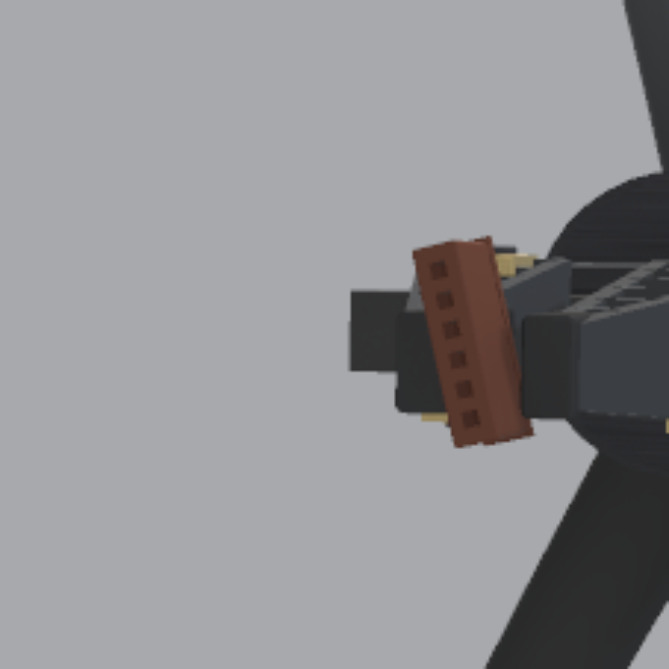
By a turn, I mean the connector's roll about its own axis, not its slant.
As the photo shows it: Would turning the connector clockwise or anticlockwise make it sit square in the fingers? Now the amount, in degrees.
clockwise, 14.2°
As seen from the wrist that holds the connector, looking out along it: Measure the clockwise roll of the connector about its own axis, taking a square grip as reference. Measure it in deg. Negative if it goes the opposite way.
14.2
